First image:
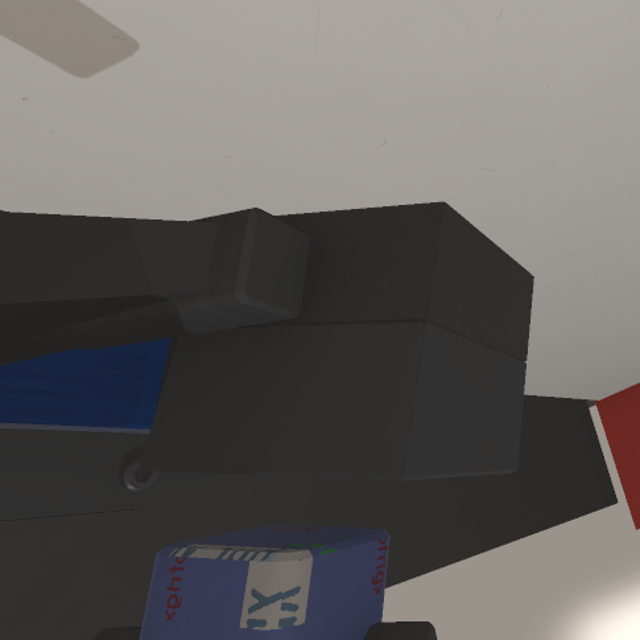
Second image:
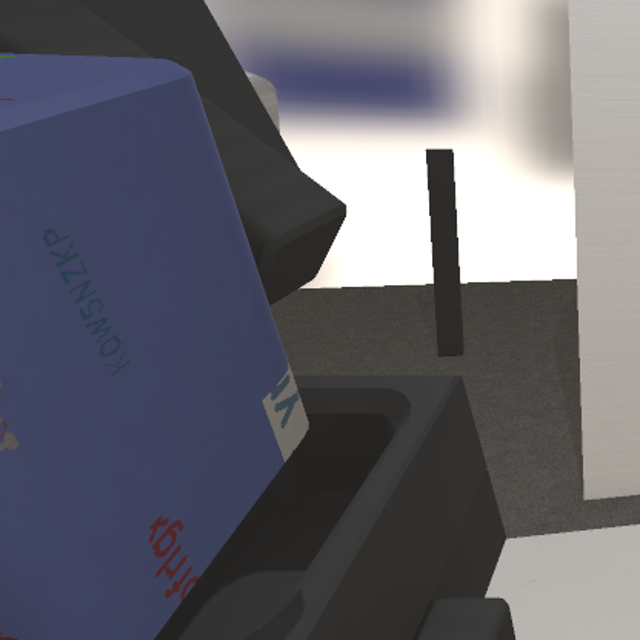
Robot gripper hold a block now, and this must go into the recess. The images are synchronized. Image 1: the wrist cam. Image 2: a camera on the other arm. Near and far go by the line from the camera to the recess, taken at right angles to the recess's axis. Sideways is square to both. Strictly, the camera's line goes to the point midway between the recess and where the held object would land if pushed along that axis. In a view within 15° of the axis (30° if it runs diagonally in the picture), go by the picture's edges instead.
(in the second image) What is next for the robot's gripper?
Tilt the block's tail end 4 degrees left, pivoting on its leading end. Turn it 5 degrees clockwise, as seen from its tail end. Shift the block 0.62 cm right and 0.57 cm away from the camera. Then slide it straight in.
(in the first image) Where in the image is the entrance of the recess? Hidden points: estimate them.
(353, 472)
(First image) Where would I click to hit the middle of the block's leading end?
(281, 537)
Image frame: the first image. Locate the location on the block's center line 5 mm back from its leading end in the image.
(274, 588)
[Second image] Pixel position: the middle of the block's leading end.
(120, 533)
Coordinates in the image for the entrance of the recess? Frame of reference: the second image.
(245, 494)
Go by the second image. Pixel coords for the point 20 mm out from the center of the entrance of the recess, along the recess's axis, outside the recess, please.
(127, 282)
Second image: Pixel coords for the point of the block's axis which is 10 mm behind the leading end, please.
(50, 409)
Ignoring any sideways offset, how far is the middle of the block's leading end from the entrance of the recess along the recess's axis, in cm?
0.70 cm
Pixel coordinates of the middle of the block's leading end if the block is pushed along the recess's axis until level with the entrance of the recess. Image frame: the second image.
(169, 600)
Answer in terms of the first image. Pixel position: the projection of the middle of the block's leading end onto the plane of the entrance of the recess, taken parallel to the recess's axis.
(295, 469)
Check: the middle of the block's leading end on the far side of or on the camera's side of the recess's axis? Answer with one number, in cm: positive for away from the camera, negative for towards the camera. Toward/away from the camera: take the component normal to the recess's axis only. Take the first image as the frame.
0.62
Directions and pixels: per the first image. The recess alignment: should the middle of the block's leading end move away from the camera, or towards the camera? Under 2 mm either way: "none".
Towards
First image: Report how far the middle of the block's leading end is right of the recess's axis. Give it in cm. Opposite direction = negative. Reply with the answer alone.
-0.57
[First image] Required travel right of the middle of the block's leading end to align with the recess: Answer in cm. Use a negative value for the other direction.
0.57
